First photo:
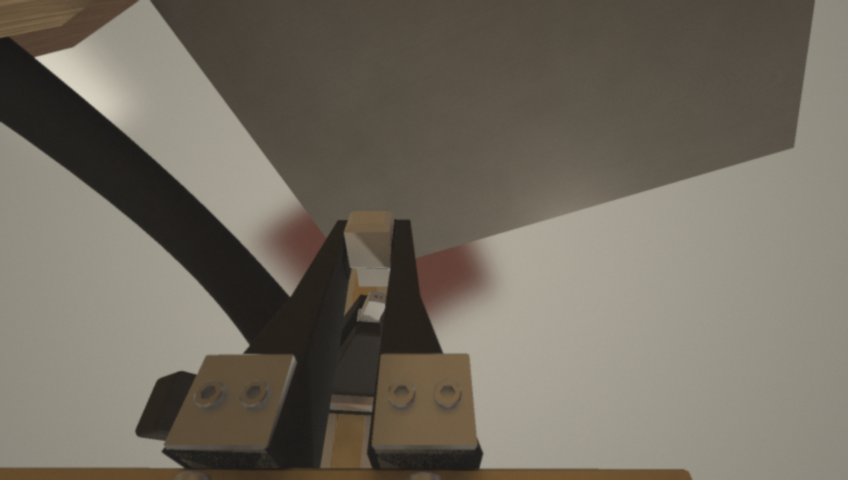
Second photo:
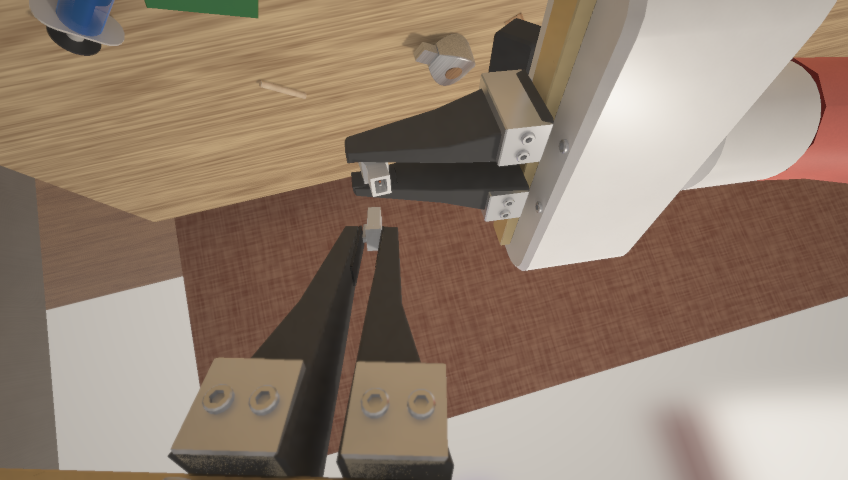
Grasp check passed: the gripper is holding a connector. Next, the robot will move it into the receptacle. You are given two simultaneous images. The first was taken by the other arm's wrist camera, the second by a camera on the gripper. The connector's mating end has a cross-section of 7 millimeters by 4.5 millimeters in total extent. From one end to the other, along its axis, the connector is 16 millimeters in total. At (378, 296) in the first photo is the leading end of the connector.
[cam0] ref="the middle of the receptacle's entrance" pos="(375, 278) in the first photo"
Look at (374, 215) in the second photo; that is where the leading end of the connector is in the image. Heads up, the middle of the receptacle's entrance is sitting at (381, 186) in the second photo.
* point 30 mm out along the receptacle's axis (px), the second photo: (402, 248)
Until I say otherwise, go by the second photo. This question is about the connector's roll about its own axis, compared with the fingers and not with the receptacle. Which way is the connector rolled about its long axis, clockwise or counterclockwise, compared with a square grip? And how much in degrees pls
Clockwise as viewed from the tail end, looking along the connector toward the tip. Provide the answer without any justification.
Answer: 1 deg counterclockwise
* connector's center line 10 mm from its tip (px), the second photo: (374, 230)
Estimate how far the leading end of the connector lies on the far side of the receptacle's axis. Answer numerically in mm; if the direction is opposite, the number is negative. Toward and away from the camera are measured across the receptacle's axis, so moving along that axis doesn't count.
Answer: -1.6
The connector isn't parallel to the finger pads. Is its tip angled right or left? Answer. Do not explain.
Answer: left
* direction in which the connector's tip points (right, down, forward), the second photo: [-0.09, -0.56, 0.82]
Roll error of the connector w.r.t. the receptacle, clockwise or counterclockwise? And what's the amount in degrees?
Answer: 3 deg clockwise
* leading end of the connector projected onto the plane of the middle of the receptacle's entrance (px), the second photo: (366, 187)
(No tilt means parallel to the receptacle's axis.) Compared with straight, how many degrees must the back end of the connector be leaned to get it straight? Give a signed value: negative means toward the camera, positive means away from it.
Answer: +23°
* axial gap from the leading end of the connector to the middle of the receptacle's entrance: 13.9 mm
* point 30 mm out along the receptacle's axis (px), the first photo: (383, 338)
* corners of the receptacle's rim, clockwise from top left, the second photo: (374, 181), (386, 178), (387, 191), (376, 193)
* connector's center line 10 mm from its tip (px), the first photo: (372, 310)
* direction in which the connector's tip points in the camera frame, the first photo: [0.34, -0.63, -0.70]
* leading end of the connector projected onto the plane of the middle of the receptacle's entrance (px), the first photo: (375, 267)
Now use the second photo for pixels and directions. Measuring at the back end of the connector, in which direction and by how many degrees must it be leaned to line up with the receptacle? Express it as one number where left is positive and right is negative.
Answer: -9°
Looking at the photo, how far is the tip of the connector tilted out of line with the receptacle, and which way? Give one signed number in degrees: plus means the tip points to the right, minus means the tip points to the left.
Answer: 9°
